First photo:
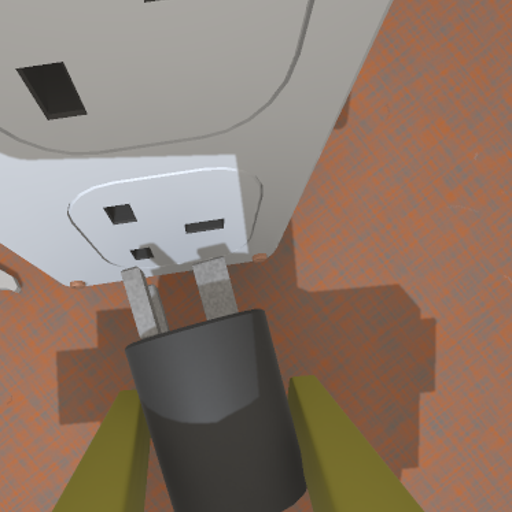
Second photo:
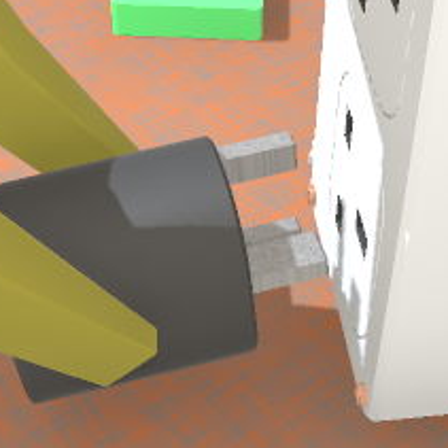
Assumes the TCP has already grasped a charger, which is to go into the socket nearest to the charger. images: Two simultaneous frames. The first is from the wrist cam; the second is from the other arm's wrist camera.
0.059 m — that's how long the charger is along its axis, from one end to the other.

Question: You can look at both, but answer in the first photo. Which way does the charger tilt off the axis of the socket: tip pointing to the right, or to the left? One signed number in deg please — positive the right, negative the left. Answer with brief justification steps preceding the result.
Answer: Tip at (178, 269)
50 mm back along its center line: (230, 456)
If it were straight, that would be at (208, 467)
The difference has a component of 24.6 px to the right
At about 3.9 px/mm, that's 24.6 / 3.9 = 6.3 mm
Its rear end leans asin(6.3 / 50) = 7° that way, so its tip points to the left
Answer: -7
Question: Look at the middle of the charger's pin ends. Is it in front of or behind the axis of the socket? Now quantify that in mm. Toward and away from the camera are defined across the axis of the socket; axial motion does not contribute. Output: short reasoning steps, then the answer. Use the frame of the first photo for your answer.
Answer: The first photo: tip at (178, 269), socket at (173, 231)
The second photo: tip at (311, 225), socket at (353, 206)
Let g be the gap along the axis, d the offset away from the first photo's camera, and s the offset to the right in the first photo
s ≈ -0.1 mm
In the first photo it looks 8.8 mm out along the axis: 0.92 g + 0.4 d = 8.8
In the second photo it looks 3.1 mm across the axis (down is positive): 0.7 d + 0.71 s = 3.1
Solving: g = 7.6 mm, d = 4.5 mm
Answer: 4.5 mm behind
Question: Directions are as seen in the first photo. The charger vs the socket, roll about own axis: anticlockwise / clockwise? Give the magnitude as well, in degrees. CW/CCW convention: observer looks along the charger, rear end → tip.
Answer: 1° anticlockwise
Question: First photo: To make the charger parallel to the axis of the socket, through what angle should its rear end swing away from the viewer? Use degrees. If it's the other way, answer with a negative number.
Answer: -6
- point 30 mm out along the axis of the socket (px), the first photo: (192, 356)
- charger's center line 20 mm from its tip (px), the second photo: (207, 250)
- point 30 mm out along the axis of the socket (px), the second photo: (192, 216)
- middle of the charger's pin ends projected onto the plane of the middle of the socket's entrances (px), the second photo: (350, 223)
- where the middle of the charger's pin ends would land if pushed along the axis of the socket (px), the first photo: (173, 239)
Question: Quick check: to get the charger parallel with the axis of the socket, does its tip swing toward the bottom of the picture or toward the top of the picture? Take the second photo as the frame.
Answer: down
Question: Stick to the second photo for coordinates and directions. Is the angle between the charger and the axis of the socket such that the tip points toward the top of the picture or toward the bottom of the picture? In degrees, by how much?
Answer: 9° up
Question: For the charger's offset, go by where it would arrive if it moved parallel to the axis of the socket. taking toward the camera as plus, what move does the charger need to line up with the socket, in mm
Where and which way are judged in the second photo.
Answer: +3.4 mm
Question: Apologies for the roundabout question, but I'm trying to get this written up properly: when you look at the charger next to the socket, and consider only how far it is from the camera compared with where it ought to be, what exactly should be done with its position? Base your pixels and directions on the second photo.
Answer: Move it closer to the camera
